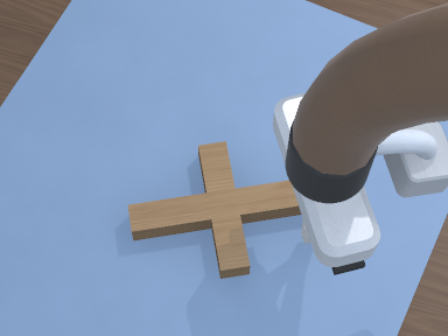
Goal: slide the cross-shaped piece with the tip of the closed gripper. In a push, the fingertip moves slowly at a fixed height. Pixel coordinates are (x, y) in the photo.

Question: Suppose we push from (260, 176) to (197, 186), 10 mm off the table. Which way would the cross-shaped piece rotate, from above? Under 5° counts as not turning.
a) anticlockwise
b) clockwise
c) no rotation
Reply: a
